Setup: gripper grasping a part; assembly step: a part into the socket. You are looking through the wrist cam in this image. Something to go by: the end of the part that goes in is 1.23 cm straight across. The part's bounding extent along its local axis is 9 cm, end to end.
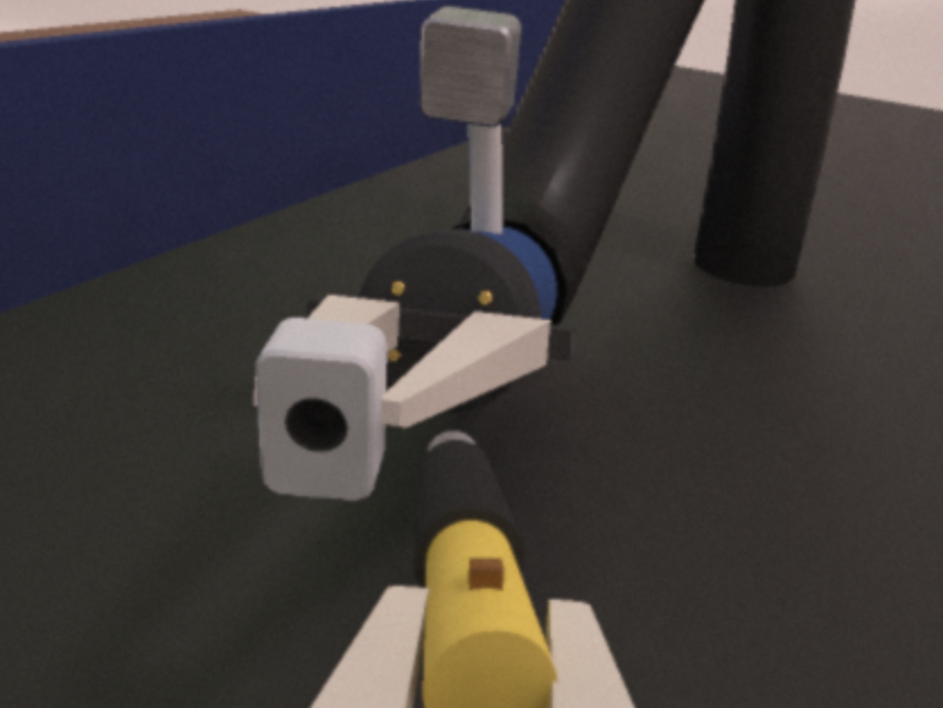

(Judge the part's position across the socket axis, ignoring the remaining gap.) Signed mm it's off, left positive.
-33 mm
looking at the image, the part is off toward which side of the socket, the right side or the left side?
the right side
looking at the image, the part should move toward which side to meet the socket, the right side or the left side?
the left side
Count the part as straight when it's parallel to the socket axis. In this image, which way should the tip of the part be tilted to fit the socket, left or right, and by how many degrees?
Right, 5.1 degrees
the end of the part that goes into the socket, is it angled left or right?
left
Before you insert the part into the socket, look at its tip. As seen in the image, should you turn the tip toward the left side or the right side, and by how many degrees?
The right side, 5.1 degrees
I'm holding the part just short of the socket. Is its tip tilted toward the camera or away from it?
Away from the camera.
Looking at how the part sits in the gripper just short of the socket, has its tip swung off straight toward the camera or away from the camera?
Its tip has swung 14.9° away from the camera.
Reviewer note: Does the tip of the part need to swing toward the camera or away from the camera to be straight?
The tip needs to swing 14.9° toward the camera.
